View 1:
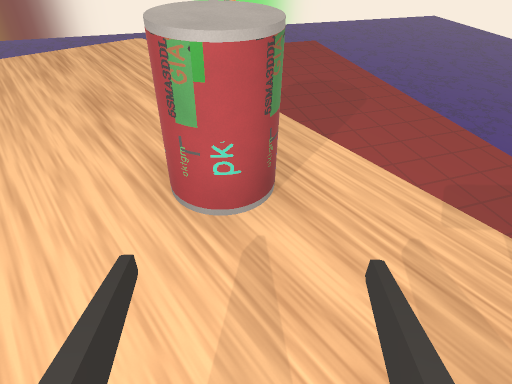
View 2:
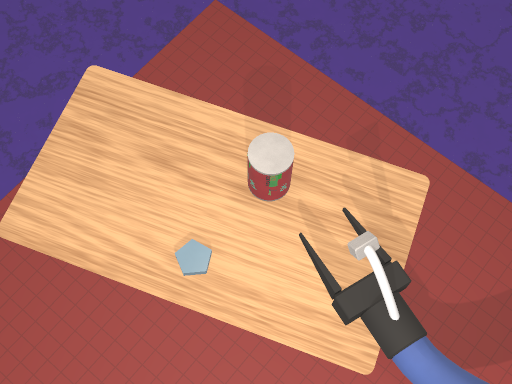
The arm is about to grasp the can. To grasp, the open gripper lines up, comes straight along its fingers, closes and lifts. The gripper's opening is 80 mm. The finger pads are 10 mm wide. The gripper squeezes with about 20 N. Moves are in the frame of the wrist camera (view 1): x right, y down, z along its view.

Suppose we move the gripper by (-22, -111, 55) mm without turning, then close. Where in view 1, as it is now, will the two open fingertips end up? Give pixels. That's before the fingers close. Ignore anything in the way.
(131, 20) and (289, 24)

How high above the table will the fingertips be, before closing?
108 mm

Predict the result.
It's held firmly, and lifts cleanly.

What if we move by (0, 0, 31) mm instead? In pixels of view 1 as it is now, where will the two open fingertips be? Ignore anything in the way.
(160, 248) and (344, 251)

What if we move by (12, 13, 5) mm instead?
(175, 295) and (397, 299)

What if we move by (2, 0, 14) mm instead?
(153, 255) and (360, 259)
